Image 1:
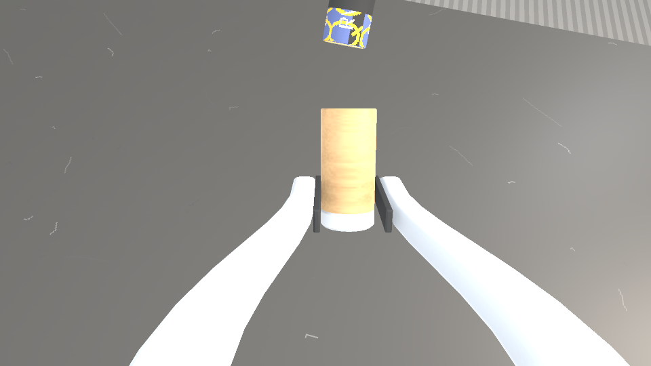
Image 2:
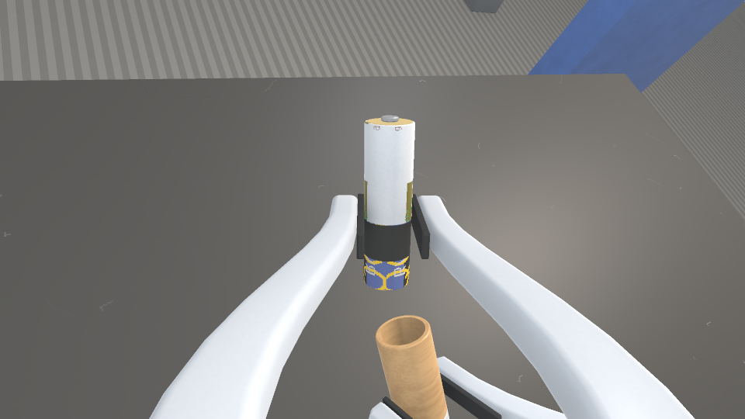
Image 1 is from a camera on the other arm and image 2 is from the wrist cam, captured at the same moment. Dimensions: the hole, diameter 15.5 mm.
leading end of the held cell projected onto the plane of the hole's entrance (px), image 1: (343, 108)
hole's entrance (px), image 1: (348, 108)
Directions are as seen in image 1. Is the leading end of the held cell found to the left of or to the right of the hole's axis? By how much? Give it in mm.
left, 1.8 mm
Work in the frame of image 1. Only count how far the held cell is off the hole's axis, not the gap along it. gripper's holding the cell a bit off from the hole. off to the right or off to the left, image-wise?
to the left
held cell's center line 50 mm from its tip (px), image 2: (389, 121)
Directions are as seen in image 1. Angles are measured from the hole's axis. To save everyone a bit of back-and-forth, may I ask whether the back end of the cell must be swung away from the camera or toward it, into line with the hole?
Away
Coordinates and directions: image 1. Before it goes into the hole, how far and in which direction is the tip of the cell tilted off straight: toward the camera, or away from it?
8° away from the camera
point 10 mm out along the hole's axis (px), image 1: (349, 77)
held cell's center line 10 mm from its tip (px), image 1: (350, 12)
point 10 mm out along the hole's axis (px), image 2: (396, 305)
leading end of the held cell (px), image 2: (386, 280)
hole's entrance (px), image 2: (402, 330)
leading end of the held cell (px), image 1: (343, 45)
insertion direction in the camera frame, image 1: [0.00, 0.98, 0.18]
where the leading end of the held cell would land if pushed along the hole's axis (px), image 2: (398, 333)
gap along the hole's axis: 20.3 mm
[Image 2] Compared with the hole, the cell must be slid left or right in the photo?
Right
